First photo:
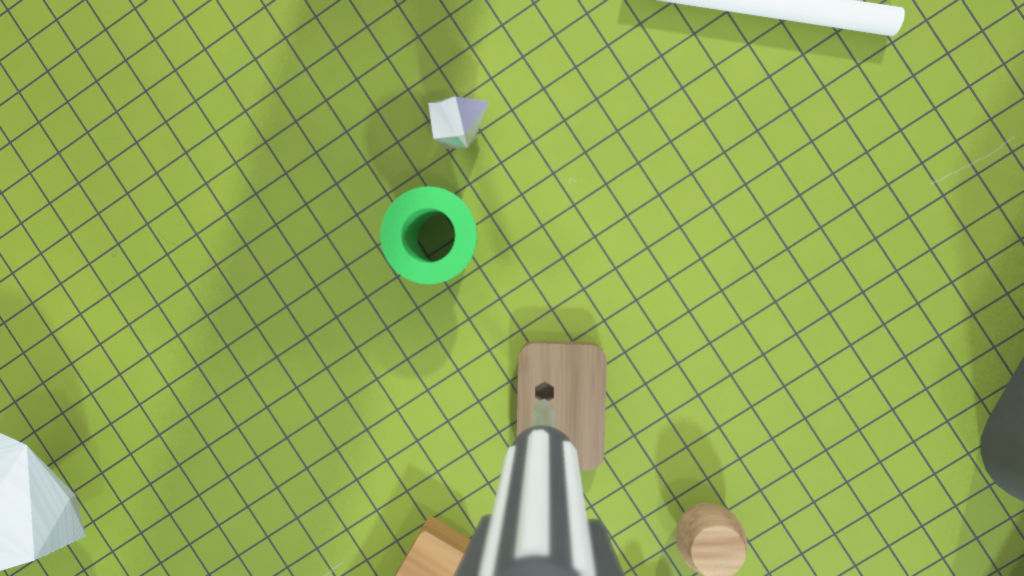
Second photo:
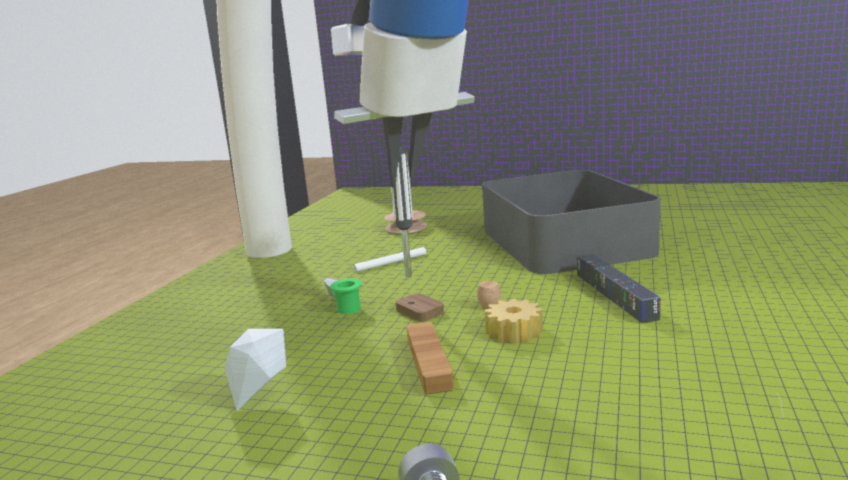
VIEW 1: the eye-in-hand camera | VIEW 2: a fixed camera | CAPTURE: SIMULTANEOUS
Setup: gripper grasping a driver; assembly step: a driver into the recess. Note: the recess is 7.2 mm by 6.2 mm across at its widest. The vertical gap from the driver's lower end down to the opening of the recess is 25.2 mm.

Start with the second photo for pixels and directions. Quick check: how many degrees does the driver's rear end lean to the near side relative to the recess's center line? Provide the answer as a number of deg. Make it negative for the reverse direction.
+0.3
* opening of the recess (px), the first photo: [544, 392]
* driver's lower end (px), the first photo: [543, 409]
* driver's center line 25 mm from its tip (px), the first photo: [543, 431]
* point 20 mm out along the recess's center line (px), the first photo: [544, 405]
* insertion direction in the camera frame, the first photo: [0.05, -0.03, 1.00]
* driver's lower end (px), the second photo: [408, 277]
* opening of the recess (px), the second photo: [411, 303]
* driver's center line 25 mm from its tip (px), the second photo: [406, 250]
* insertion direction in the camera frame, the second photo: [0.08, 0.95, 0.29]
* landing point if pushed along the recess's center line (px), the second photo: [411, 303]
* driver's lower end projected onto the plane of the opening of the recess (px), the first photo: [544, 392]

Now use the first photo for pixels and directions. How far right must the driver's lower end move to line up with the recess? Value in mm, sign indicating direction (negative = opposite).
0.0
